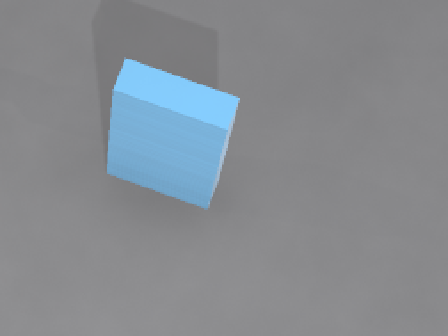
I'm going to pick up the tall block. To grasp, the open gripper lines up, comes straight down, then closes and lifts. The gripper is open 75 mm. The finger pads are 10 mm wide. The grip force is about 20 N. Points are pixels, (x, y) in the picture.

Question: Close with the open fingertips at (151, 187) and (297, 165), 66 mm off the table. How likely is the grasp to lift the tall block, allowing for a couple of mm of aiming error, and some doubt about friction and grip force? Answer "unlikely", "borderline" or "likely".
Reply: unlikely
